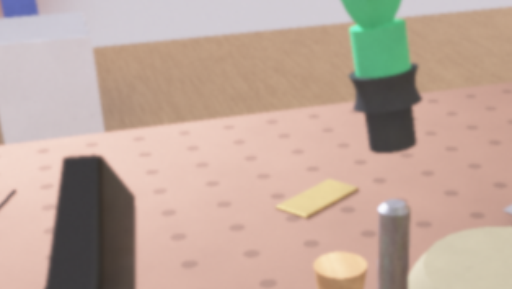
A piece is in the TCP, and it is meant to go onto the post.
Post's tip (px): (394, 203)
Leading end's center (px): (393, 146)
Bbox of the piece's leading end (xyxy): [369, 139, 416, 154]
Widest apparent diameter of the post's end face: 20 px
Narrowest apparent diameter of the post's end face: 8 px
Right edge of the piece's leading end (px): (416, 143)
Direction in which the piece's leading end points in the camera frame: [0.16, 0.91, 0.37]
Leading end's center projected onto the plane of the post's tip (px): (391, 202)
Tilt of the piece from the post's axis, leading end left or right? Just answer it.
Right
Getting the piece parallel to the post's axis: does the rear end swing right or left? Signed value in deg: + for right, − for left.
+8
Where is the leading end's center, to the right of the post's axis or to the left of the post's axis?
Left
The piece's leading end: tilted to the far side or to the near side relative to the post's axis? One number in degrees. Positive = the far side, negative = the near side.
-4
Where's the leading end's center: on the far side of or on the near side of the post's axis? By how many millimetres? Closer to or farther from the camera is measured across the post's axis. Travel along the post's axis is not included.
1.0 mm to the far side
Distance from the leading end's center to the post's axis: 1.4 mm
